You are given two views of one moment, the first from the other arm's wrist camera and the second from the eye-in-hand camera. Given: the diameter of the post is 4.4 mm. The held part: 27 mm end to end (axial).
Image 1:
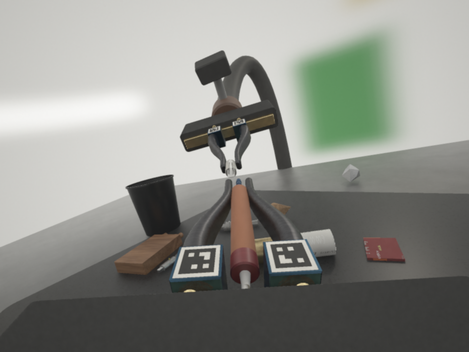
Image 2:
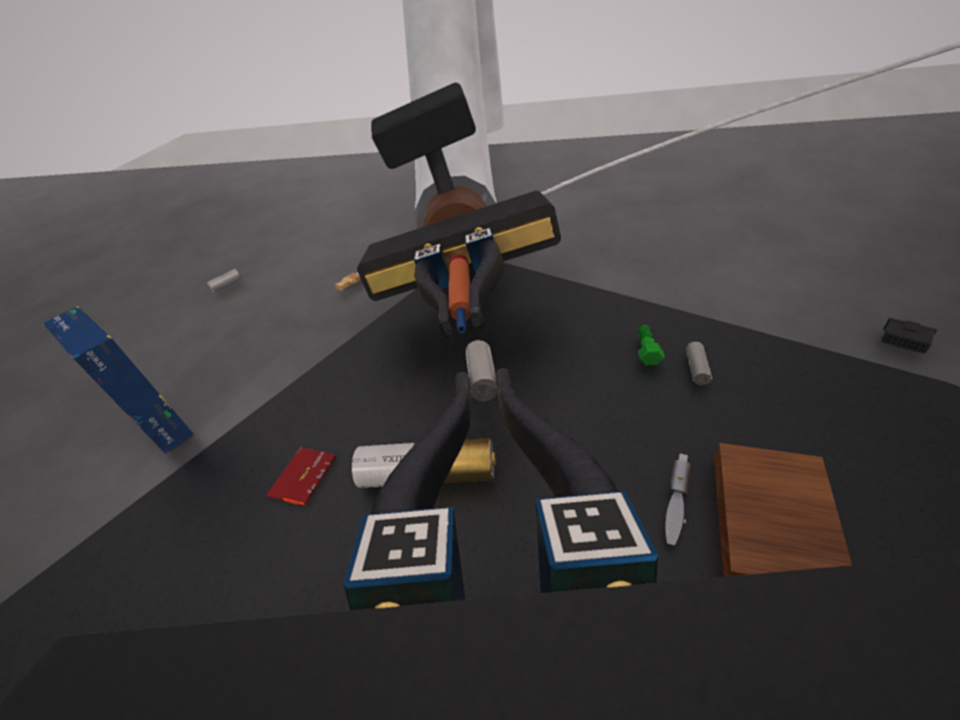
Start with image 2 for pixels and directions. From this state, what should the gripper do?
Tilt the held part's back end 3 deg towards the camera, pivoting on its leading end. Shift the held part 6.1 mm left. Then guide it straight on.
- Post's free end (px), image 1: (238, 180)
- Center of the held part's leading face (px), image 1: (231, 172)
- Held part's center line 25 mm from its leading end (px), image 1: (230, 164)
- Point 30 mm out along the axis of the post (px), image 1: (237, 167)
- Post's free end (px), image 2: (461, 329)
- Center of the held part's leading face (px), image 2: (477, 350)
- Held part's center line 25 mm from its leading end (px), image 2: (483, 387)
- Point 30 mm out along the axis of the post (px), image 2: (463, 363)
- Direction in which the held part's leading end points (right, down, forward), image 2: [-0.09, -0.52, 0.85]
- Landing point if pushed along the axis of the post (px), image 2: (475, 328)
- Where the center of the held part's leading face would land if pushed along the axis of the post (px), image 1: (230, 182)
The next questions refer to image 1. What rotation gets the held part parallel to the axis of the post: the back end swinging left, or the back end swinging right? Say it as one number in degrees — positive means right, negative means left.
1
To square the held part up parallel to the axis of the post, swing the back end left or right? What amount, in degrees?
Right, 1 deg
